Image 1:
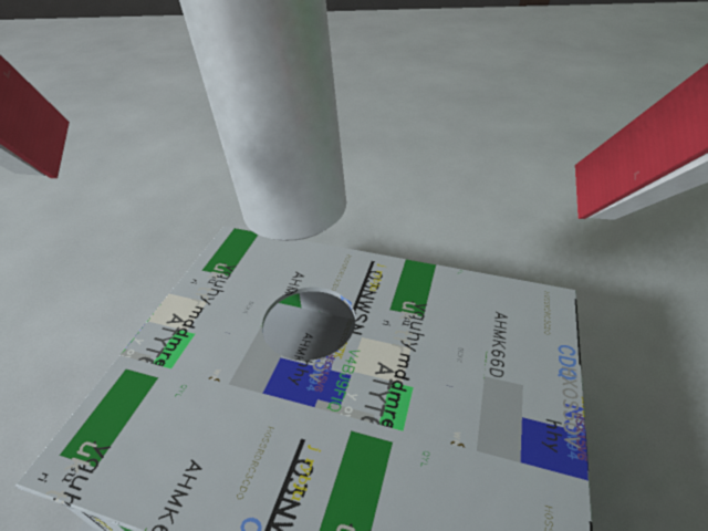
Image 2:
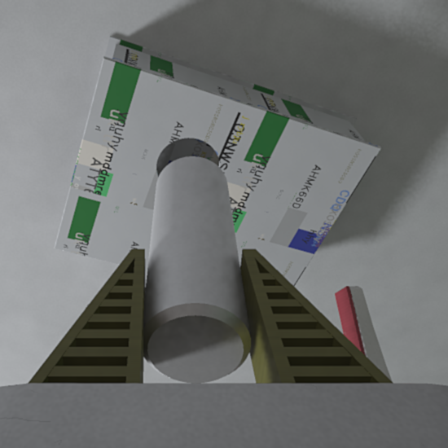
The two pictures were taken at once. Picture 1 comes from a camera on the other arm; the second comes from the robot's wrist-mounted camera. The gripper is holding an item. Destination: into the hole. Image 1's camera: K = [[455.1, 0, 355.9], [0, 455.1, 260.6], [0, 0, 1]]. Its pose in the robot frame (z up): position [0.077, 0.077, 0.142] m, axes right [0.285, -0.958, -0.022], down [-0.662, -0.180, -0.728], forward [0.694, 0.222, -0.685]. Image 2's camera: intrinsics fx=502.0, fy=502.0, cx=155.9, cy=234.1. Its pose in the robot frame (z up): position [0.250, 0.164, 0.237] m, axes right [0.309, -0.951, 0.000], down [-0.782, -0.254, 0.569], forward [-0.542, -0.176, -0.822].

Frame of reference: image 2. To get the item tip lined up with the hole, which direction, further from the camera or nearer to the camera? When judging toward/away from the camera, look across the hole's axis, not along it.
further
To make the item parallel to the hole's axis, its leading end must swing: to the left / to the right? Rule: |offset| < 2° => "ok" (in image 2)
left
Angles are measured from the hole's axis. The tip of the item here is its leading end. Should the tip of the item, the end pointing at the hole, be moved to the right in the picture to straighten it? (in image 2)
No
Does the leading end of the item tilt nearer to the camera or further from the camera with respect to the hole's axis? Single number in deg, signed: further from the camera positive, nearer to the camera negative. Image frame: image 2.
2
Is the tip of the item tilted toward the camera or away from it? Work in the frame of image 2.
away
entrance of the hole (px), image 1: (308, 321)
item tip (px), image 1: (296, 213)
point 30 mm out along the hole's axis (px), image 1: (298, 246)
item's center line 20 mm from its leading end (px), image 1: (282, 144)
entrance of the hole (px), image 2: (187, 167)
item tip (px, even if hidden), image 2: (191, 186)
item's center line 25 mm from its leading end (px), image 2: (192, 221)
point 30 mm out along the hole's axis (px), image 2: (191, 201)
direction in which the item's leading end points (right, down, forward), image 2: [0.05, -0.55, 0.83]
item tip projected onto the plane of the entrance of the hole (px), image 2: (187, 148)
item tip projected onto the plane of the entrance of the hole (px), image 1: (308, 298)
